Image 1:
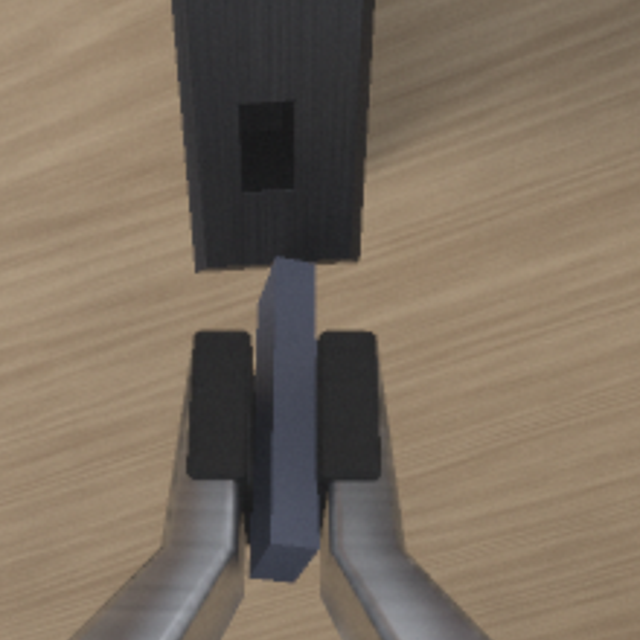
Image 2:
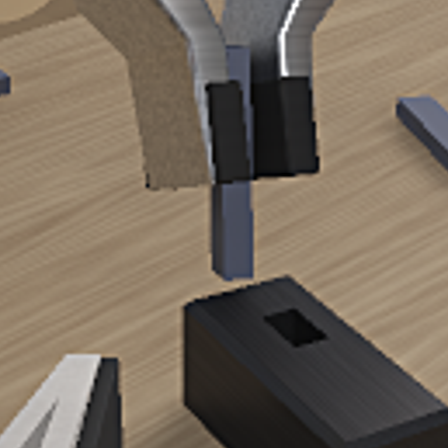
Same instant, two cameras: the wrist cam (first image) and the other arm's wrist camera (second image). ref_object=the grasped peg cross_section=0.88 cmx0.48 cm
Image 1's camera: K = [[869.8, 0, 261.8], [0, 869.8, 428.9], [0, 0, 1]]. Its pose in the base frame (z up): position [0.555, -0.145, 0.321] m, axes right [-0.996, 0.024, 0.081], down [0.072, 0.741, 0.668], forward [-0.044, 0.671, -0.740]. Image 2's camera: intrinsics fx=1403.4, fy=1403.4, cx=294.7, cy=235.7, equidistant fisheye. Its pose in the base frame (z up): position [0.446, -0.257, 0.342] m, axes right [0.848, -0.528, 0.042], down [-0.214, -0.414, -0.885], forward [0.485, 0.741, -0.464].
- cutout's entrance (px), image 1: x=268, y=148
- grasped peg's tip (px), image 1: x=285, y=284
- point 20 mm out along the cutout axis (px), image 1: x=286, y=241
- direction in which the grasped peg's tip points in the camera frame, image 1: [0.02, -0.85, 0.53]
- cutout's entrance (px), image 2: x=294, y=327
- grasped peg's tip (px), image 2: x=232, y=274
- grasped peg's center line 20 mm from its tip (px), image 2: x=229, y=151
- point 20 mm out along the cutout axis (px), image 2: x=300, y=210
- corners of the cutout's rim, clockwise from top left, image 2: x=261, y=316, x=294, y=307, x=329, y=337, x=295, y=347
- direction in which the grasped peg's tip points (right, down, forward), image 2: [0.01, 0.98, 0.19]
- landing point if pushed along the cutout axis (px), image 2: x=232, y=282
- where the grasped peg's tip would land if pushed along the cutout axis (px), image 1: x=284, y=277

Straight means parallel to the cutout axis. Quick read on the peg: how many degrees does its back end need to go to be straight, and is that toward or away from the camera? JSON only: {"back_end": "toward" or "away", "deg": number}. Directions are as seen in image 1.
{"back_end": "toward", "deg": 14.5}

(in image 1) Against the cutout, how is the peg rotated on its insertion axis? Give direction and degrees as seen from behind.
Clockwise 15.2°

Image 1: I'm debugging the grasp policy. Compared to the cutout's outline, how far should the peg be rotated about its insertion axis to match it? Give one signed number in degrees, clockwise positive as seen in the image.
-15.2°

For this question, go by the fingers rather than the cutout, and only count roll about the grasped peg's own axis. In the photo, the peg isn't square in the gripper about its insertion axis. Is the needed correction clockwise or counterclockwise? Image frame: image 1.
Counterclockwise

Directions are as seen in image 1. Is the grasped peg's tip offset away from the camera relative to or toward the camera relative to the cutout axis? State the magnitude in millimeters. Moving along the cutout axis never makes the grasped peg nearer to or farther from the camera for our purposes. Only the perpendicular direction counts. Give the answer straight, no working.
16.7 mm away

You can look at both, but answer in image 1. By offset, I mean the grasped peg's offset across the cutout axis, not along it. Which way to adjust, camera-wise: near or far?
Near.

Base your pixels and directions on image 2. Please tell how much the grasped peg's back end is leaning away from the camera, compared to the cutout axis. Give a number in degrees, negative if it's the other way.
16.5

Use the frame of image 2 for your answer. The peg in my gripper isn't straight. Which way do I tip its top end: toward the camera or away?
Toward the camera.

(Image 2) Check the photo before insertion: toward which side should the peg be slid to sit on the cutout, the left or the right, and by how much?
The right, 10.1 mm
